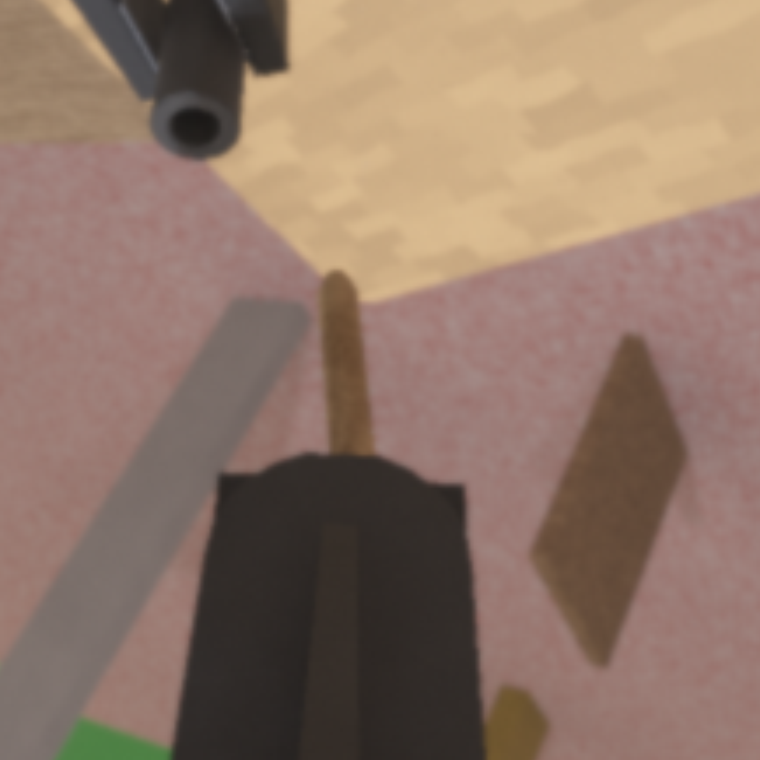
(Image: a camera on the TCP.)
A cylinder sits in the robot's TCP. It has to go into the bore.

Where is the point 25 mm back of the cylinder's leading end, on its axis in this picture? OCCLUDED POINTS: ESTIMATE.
x=350, y=435

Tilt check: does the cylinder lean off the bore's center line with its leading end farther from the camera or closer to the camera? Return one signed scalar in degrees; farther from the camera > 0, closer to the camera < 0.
+7

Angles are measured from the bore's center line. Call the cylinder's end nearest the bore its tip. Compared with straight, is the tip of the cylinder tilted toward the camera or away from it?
The tip is tilted 7° away from the camera.

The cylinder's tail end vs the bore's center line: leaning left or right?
right

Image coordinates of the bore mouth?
x=195, y=129

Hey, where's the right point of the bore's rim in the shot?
x=221, y=131

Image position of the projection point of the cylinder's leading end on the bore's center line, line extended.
x=178, y=268

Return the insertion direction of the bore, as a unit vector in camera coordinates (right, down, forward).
[0.02, -0.77, 0.63]

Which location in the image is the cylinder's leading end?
x=336, y=278

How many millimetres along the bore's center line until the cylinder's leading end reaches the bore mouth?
24.2 mm

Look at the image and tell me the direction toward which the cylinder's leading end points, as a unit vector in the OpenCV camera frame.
[-0.05, -0.69, 0.72]

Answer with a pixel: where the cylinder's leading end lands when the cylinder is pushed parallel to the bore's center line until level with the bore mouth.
x=338, y=138
